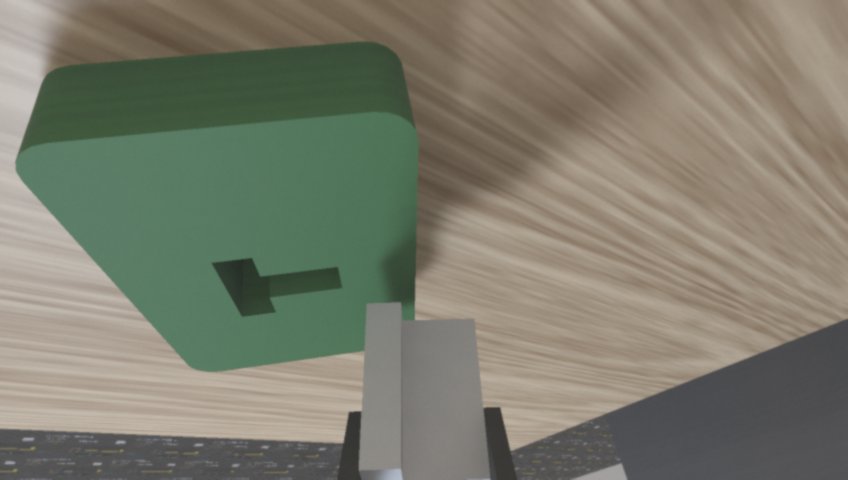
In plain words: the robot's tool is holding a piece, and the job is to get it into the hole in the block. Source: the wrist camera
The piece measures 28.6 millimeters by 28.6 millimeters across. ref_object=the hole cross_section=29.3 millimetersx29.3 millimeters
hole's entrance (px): [284, 284]
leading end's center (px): [422, 330]
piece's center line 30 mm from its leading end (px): [425, 436]
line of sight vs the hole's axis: 60 deg
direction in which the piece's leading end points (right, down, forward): [-0.03, -0.77, 0.64]
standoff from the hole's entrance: 11.8 mm
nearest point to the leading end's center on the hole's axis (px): [285, 325]
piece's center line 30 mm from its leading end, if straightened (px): [441, 438]
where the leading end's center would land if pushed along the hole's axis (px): [416, 293]

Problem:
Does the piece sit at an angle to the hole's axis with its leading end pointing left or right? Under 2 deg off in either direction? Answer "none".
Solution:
right

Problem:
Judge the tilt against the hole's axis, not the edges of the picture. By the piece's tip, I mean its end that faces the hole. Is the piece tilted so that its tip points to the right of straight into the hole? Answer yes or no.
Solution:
yes

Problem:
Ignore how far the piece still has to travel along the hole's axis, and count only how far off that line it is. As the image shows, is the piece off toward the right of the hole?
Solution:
Yes

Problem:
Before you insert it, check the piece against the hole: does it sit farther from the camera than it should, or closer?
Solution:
Farther

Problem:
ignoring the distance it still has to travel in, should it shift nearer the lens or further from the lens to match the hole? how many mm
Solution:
nearer the lens, 13.2 mm

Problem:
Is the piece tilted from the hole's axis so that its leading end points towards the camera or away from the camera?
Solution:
away

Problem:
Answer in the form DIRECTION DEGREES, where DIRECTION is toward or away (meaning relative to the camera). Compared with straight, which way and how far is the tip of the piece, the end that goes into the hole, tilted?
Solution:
away 6
